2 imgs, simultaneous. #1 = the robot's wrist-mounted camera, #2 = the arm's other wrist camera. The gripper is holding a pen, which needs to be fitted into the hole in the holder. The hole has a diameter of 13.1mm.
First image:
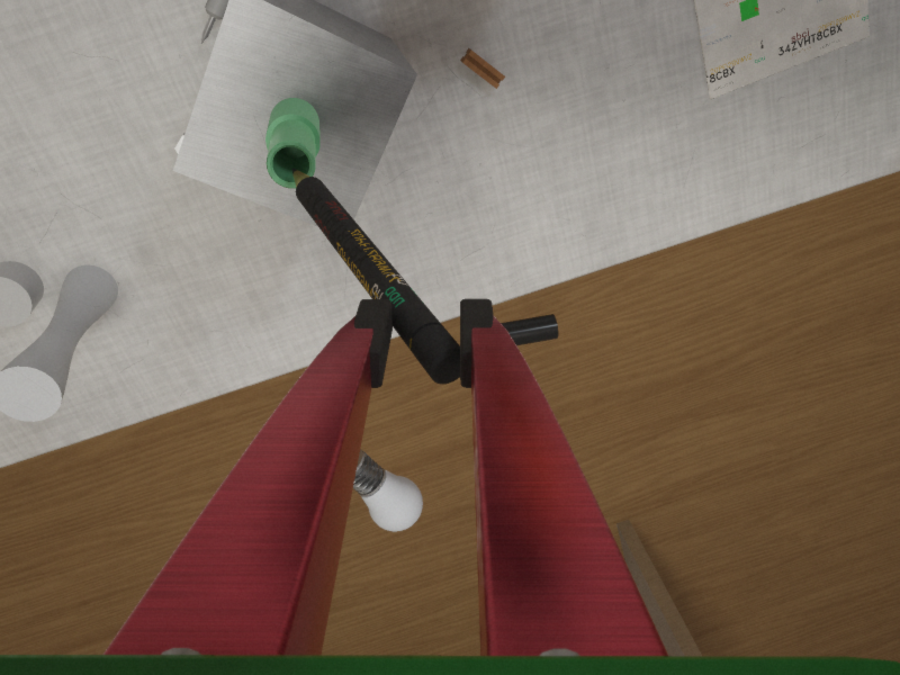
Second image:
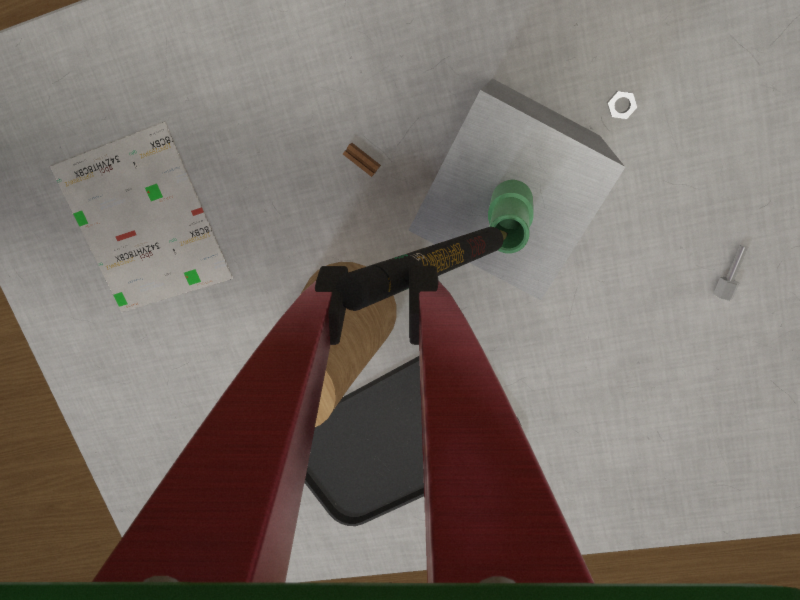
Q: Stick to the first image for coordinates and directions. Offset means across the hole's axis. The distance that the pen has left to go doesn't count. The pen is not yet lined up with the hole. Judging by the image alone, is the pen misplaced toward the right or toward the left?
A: Toward the right
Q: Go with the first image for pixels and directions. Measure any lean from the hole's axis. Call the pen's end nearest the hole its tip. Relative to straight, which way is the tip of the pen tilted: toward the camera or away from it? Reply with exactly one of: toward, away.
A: toward
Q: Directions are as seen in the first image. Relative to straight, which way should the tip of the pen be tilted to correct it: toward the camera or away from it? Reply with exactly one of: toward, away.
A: away
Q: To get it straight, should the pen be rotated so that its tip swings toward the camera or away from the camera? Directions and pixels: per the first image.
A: Away from the camera
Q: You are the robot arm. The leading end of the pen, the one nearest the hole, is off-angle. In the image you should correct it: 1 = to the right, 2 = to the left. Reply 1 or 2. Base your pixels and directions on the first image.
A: 1
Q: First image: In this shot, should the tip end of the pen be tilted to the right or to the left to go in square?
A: It should be tilted to the right.
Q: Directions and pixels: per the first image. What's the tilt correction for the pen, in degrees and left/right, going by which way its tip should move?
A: 17.9° right
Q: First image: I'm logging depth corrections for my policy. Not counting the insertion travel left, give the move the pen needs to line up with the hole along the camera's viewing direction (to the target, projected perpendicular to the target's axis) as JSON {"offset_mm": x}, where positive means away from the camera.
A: {"offset_mm": -1}
